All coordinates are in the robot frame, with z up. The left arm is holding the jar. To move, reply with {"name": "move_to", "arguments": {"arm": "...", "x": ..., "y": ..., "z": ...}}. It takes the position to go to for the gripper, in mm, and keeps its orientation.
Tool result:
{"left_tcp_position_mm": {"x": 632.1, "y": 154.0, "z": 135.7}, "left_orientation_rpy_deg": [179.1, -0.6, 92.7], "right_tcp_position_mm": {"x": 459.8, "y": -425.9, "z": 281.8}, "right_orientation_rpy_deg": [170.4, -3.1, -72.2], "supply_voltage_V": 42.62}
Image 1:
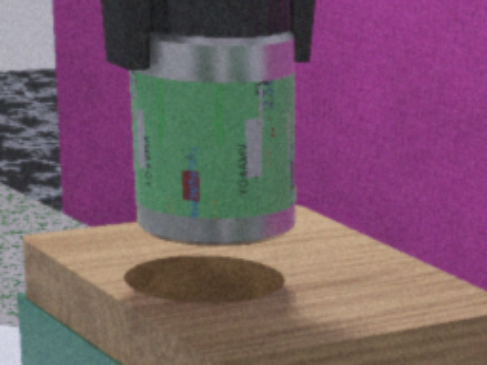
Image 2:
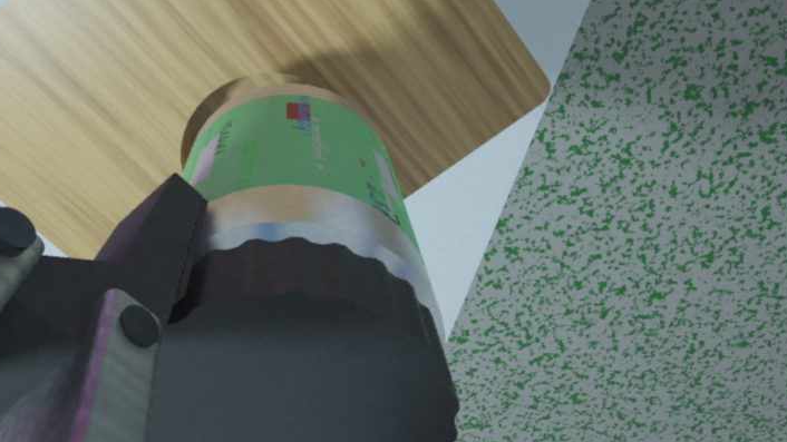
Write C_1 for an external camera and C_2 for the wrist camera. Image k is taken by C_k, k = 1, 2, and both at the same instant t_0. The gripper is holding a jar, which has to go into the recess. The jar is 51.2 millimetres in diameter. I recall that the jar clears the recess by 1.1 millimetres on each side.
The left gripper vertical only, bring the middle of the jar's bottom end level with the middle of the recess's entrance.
{"name": "move_to", "arguments": {"arm": "left", "x": 632.1, "y": 154.0, "z": 116.0}}
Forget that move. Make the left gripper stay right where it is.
{"name": "move_to", "arguments": {"arm": "left", "x": 632.1, "y": 154.0, "z": 135.7}}
